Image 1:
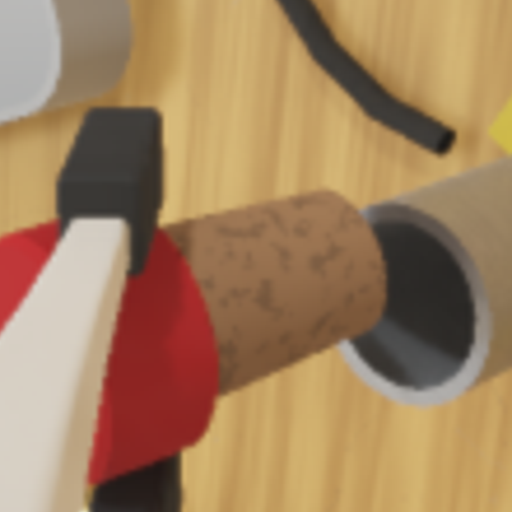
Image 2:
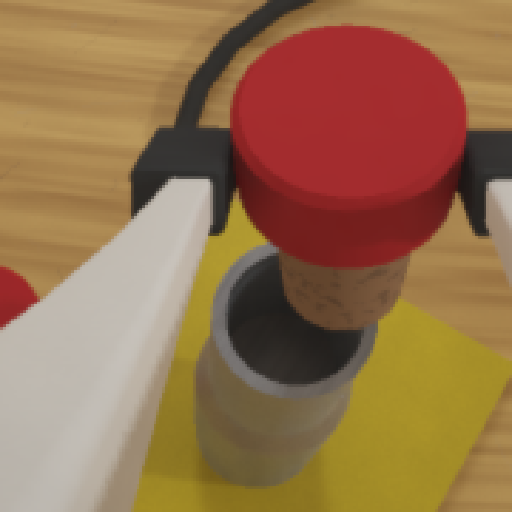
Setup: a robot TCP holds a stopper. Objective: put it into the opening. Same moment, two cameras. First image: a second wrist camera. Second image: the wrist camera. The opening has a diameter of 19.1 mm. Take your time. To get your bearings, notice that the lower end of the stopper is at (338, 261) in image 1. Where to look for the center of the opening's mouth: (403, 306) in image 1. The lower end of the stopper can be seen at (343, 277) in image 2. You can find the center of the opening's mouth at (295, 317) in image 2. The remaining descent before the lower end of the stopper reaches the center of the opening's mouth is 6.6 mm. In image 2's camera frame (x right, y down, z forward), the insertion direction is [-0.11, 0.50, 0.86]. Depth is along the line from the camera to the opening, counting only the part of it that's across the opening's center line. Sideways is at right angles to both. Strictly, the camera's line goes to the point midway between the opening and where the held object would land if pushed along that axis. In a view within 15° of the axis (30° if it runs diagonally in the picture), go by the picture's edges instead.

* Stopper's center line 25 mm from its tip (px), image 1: (137, 329)
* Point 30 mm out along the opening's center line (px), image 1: (217, 387)
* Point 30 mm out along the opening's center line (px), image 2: (317, 253)
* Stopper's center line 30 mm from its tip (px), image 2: (348, 144)
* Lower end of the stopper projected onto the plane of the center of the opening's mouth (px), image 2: (337, 290)
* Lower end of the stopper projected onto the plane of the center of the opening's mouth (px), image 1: (377, 246)
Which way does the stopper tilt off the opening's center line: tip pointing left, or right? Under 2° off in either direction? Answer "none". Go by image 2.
Right
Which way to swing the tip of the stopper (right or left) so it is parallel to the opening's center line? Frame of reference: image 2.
Left
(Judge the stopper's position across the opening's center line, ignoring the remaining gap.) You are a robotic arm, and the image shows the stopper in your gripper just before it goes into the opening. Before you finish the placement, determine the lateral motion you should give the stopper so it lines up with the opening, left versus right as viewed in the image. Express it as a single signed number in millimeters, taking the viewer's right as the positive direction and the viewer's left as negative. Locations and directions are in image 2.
-4.0 mm
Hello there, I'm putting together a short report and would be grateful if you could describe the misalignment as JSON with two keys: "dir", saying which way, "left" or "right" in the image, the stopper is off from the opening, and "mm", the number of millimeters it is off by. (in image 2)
{"dir": "right", "mm": 4.0}
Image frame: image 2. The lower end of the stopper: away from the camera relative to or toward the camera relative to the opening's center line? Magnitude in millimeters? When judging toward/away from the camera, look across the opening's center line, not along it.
Away, 5.8 mm
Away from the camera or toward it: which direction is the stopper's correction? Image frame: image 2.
Toward the camera.
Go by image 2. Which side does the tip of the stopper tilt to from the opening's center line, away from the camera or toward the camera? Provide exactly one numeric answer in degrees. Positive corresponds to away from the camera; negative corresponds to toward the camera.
-11
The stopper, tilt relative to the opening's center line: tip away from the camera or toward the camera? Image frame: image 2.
Toward
